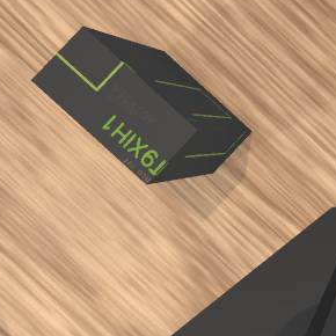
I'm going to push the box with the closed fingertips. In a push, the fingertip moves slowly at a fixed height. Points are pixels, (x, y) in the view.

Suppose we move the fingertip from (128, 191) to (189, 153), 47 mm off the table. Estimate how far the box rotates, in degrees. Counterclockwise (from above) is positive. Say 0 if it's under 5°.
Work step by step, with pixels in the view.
In the view, it goes mostly right.
The center of mass is at (156, 109). Projected to the push's height, it's at (145, 108).
The push's line passes below the center of mass.
Pushing right, below the center of mass, turns it counterclockwise.
Answer: 25
